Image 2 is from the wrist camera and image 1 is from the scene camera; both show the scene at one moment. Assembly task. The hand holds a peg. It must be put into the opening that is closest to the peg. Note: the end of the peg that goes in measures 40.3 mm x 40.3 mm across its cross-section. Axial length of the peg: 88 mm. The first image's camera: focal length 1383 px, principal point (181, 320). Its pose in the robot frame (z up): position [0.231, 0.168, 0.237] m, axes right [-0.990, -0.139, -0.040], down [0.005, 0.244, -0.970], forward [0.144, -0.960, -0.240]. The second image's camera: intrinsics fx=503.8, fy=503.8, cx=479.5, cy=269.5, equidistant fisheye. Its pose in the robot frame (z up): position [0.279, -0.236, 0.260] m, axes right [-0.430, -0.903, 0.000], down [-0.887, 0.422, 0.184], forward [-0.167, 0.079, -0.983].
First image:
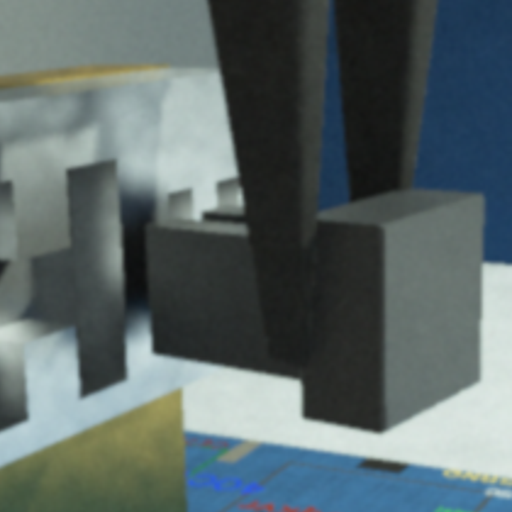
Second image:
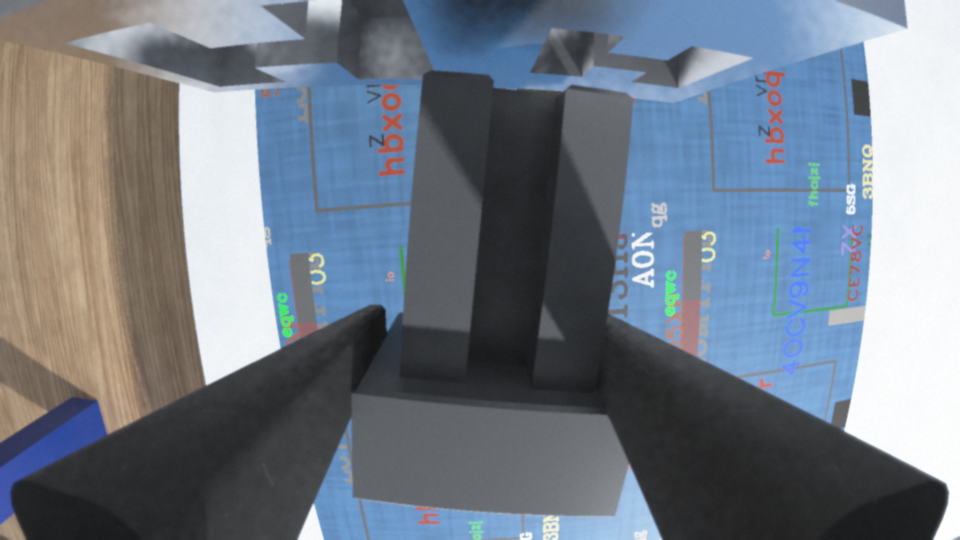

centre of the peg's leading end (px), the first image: (187, 277)
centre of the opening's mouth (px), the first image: (206, 245)
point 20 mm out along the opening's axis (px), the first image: (257, 250)
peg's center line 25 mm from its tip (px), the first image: (251, 285)
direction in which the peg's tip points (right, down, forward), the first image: [-0.78, -0.12, 0.62]
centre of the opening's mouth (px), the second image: (628, 63)
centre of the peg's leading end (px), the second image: (522, 94)
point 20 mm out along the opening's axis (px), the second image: (626, 150)
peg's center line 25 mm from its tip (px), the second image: (511, 203)
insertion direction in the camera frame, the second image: [0.04, -0.98, -0.18]
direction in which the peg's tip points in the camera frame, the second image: [0.10, -0.98, -0.18]
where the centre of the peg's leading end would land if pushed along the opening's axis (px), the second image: (523, 59)
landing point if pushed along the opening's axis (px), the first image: (165, 275)
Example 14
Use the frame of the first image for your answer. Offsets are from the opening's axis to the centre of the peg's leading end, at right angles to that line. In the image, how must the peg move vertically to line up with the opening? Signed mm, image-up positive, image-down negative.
+11 mm
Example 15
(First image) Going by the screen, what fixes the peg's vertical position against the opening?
Bring it higher
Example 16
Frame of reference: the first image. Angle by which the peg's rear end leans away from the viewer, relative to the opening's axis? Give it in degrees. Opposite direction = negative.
-3
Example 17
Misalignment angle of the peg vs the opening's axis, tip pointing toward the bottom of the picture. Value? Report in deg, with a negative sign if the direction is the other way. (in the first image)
-1
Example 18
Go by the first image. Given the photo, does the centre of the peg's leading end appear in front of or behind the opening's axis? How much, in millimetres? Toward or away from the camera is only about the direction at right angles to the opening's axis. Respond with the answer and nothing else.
21 mm in front
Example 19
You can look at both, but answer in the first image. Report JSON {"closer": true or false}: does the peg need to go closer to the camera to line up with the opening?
{"closer": false}
